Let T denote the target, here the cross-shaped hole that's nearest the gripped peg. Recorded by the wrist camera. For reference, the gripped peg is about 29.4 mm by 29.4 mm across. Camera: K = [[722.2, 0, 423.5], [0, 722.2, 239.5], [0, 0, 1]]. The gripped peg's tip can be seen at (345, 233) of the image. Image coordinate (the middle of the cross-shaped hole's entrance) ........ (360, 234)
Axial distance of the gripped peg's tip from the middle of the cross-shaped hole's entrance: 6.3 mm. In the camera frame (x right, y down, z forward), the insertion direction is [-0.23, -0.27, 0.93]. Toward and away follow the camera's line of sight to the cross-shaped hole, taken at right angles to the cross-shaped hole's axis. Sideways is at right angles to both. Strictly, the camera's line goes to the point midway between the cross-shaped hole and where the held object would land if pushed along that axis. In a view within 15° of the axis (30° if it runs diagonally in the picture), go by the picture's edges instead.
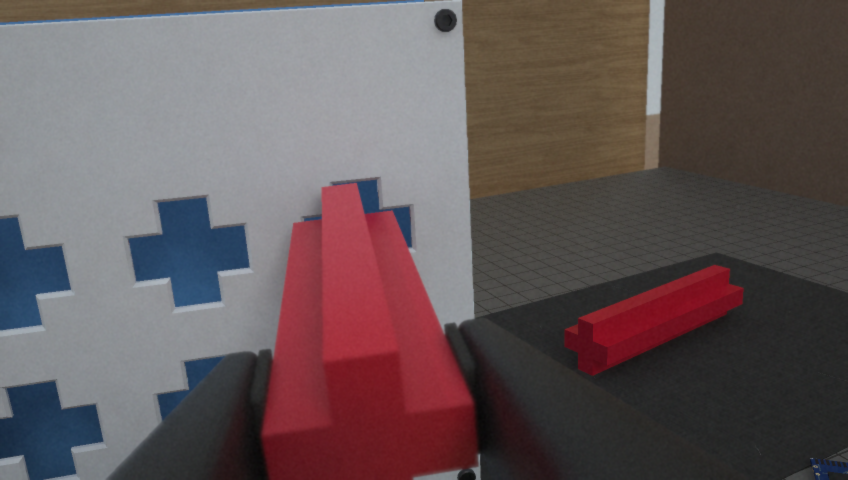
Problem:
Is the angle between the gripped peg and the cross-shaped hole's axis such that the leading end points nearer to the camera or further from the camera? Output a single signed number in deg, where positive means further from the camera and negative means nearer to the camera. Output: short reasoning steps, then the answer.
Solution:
Leading end at (345, 233)
50 mm back along its center line: (352, 288)
If it were straight, that would be at (372, 289)
The difference has a component of 9.8 px nearer to the camera
At about 4.01 px/mm, that's 9.8 / 4.01 = 2.4 mm
Its tail end leans asin(2.4 / 50) = 3° that way, so its leading end points further from the camera
So: +3
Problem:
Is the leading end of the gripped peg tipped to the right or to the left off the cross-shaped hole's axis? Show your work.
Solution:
Leading end at (345, 233)
50 mm back along its center line: (352, 288)
If it were straight, that would be at (372, 289)
The difference has a component of 17.1 px to the left
At about 4.33 px/mm, that's 17.1 / 4.33 = 3.9 mm
Its tail end leans asin(3.9 / 50) = 4° that way, so its leading end points to the right
So: Right
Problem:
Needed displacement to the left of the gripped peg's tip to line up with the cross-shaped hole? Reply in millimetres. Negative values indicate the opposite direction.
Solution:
-3.8
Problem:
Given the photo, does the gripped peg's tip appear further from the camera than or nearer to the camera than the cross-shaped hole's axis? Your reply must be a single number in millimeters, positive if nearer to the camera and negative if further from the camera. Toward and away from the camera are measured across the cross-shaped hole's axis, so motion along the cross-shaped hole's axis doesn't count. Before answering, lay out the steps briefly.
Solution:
Leading end at (345, 233), cross-shaped hole at (360, 234)
Gap along the axis ≈ 6.3 mm
Pushed straight in, it lands at (342, 227)
Its miss has a component of 13.9 px nearer to the camera
Scale that way ≈ 3.12 px/mm
Offset = 13.9 / 3.12 = 4.5 mm
So: +4.5
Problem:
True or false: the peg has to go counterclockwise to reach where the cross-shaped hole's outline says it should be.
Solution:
False.
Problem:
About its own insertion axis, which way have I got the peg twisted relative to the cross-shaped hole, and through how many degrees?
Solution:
Counterclockwise, through 2 degrees.
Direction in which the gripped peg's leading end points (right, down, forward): [-0.14, -0.27, 0.95]
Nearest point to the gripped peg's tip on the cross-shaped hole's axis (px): (363, 240)
